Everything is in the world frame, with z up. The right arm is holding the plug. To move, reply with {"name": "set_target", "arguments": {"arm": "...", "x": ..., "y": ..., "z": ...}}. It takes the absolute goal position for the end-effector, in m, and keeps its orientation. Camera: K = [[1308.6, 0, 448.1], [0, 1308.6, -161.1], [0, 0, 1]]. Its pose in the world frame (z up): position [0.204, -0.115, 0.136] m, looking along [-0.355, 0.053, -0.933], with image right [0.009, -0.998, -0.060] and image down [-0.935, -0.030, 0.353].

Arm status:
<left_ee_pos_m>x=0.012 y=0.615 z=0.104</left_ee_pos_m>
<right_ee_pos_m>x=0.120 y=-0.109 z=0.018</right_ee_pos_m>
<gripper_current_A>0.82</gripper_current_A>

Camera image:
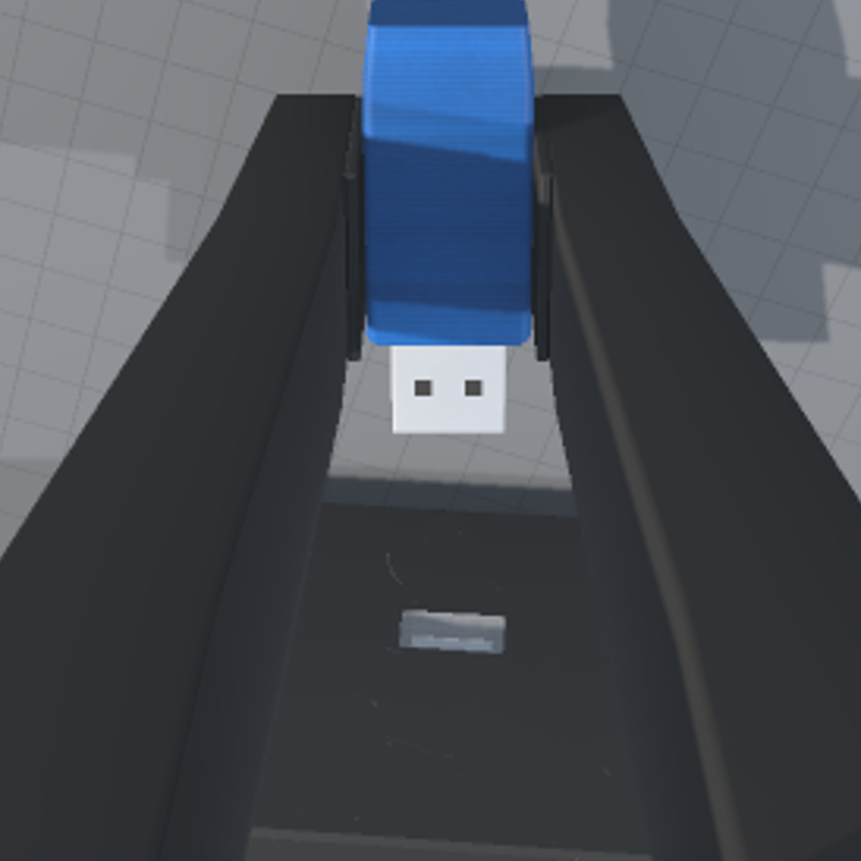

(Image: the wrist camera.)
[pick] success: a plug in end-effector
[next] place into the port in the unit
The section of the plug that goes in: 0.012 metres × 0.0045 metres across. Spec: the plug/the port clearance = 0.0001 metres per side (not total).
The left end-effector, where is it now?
x=0.012 y=0.615 z=0.104

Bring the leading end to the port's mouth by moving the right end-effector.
{"name": "set_target", "arguments": {"arm": "right", "x": 0.086, "y": -0.110, "z": 0.016}}

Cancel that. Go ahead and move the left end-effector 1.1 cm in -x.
{"name": "set_target", "arguments": {"arm": "left", "x": 0.001, "y": 0.615, "z": 0.104}}
